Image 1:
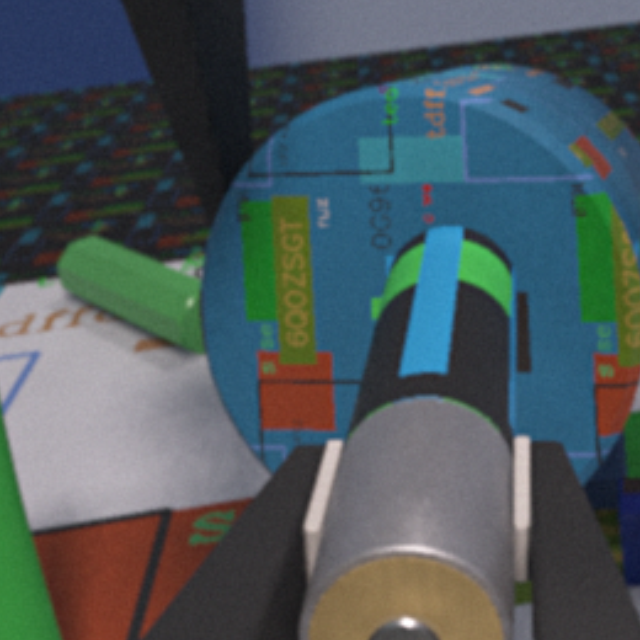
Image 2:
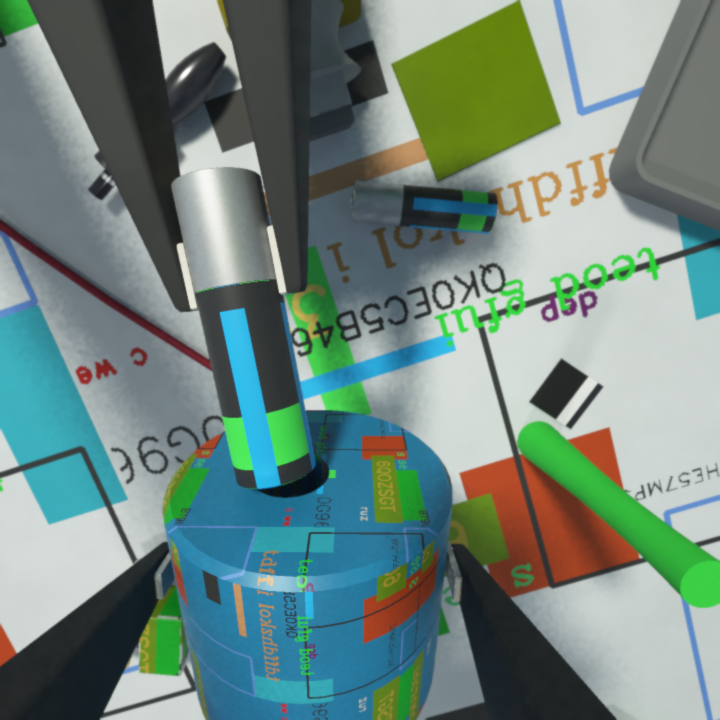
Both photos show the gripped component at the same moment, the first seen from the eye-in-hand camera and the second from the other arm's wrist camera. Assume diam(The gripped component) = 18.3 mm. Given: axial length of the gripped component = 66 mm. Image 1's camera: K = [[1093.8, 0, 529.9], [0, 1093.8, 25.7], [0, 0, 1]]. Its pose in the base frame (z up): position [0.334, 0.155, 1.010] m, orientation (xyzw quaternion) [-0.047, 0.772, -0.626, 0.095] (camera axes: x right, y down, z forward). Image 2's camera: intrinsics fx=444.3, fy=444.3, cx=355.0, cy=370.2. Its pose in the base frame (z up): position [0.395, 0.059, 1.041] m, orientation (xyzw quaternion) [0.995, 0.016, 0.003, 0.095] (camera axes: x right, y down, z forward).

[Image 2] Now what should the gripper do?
Swing the gripped component's rear end 7 deg right and 15 deg toward the camera, pivoting on its tip. Move the gripped component 3.2 mm right and 4.1 mm away from the camera. Then push it straight in.
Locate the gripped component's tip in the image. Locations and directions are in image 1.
(452, 284)
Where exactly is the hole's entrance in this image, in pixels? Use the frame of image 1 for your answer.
(443, 310)
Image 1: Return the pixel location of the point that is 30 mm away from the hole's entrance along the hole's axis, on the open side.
(377, 379)
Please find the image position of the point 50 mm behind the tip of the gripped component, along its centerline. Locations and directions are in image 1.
(421, 522)
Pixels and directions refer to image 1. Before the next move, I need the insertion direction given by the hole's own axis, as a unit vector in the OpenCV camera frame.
[0.18, -0.02, 0.98]
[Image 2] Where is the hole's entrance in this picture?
(290, 472)
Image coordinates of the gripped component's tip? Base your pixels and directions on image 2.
(277, 472)
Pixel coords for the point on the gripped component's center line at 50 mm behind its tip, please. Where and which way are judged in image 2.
(231, 253)
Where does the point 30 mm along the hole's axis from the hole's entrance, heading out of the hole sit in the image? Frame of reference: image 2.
(284, 357)
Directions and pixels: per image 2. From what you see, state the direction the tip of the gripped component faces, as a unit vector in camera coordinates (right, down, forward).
[0.17, 0.97, 0.15]
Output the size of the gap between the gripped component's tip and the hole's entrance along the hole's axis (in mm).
3.2 mm
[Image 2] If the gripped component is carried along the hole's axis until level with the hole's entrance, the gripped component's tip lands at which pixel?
(277, 484)
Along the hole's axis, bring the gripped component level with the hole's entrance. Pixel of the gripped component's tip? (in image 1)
(457, 279)
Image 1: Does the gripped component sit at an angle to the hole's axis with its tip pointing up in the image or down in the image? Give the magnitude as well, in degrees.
up, 13 deg
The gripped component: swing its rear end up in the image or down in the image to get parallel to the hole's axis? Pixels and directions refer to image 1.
up
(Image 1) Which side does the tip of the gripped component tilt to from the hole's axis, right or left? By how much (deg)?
left, 11 deg
